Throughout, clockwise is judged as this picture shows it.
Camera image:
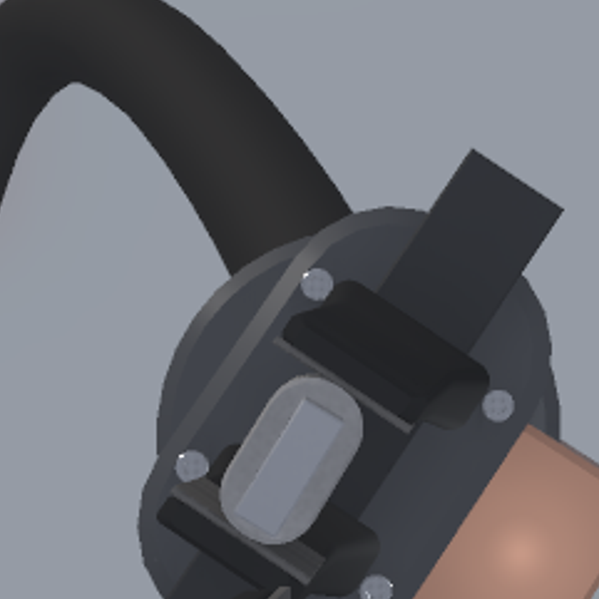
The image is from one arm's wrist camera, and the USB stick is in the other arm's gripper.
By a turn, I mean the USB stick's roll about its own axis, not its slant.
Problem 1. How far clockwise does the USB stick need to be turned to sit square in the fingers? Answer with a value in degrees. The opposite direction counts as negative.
3
